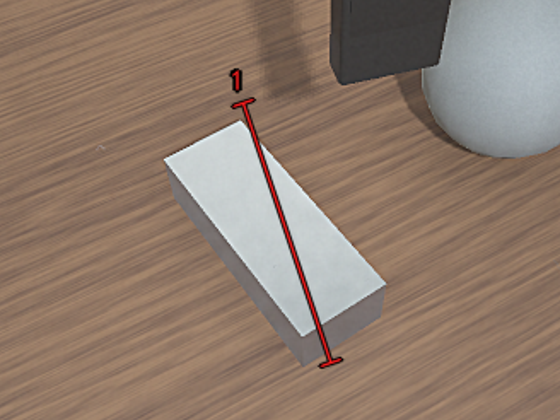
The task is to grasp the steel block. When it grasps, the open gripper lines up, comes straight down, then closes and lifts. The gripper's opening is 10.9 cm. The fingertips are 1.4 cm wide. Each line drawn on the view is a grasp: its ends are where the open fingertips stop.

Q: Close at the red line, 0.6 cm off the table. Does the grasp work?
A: Yes.
